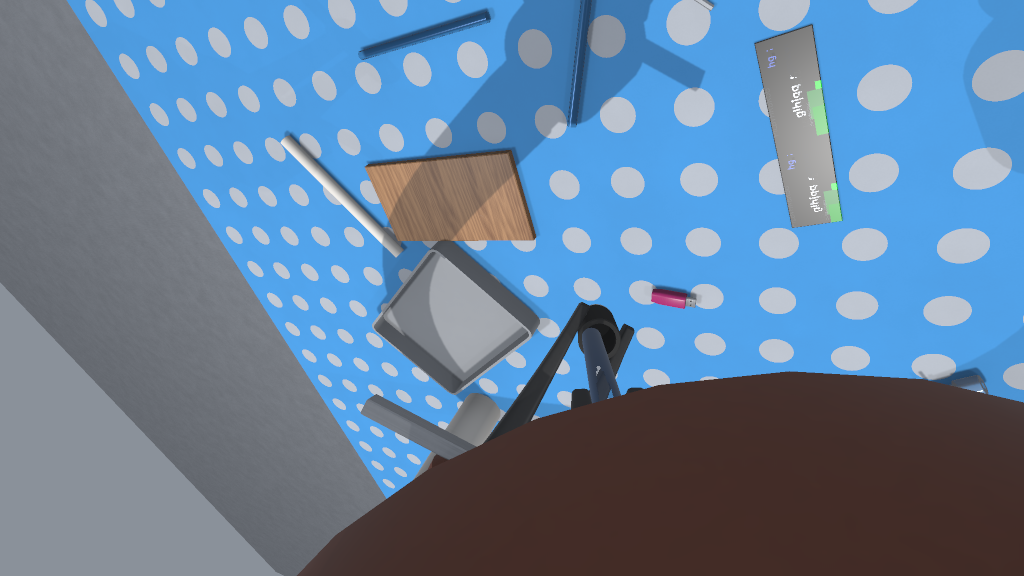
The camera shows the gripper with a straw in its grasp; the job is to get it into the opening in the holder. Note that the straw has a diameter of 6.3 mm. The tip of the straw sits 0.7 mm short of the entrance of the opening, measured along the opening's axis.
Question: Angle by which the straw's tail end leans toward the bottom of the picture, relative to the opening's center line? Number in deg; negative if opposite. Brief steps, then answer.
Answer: Leading end at (591, 337)
50 mm back along its center line: (601, 378)
If it were straight, that would be at (597, 381)
The difference has a component of 2.9 px toward the top of the picture
At about 4.15 px/mm, that's 2.9 / 4.15 = 0.7 mm
Its tail end leans asin(0.7 / 50) = 1° that way, so its leading end points toward the bottom of the picture
Answer: -1
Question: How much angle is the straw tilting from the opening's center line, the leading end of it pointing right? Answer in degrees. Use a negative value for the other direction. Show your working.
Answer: Leading end at (591, 337)
50 mm back along its center line: (601, 378)
If it were straight, that would be at (597, 381)
The difference has a component of 3.9 px right
At about 4.3 px/mm, that's 3.9 / 4.3 = 0.9 mm
Its tail end leans asin(0.9 / 50) = 1° that way, so its leading end points left
Answer: -1
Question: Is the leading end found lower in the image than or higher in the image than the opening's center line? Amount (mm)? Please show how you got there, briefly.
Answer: Leading end at (591, 337), opening at (599, 339)
Gap along the axis ≈ 0.7 mm
Pushed straight in, it lands at (591, 336)
Its miss has a component of 3.1 px toward the top of the picture
Scale that way ≈ 2.99 px/mm
Offset = 3.1 / 2.99 = 1.0 mm
Answer: 1.0 mm higher
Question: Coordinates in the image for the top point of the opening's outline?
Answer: (599, 323)
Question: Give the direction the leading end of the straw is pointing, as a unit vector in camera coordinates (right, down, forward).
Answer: [0.08, -0.10, 0.99]
